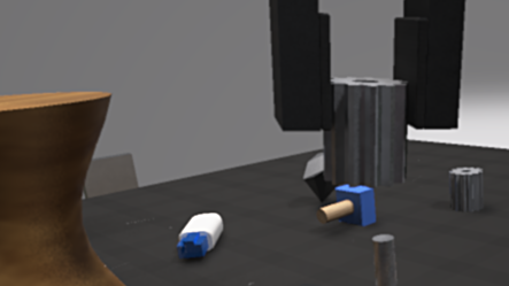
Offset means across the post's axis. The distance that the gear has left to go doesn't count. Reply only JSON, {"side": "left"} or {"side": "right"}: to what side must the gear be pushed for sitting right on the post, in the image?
{"side": "right"}
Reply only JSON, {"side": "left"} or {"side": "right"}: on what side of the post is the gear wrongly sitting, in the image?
{"side": "left"}
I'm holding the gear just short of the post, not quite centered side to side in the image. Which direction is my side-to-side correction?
Rightward.
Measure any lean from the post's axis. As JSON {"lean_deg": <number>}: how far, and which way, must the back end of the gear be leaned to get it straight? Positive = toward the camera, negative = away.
{"lean_deg": -2}
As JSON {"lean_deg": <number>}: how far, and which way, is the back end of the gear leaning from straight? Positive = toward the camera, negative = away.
{"lean_deg": 2}
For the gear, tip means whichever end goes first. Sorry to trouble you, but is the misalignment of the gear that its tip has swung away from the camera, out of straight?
Yes
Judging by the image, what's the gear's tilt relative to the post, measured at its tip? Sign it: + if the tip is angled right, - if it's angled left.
-5°
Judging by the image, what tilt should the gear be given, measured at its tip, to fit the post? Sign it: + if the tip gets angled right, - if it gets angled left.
5°
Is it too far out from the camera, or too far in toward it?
Too far out from the camera, 2 mm.
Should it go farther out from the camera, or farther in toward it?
Farther in toward the camera, 2 mm.
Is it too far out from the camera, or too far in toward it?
Too far out from the camera, 2 mm.
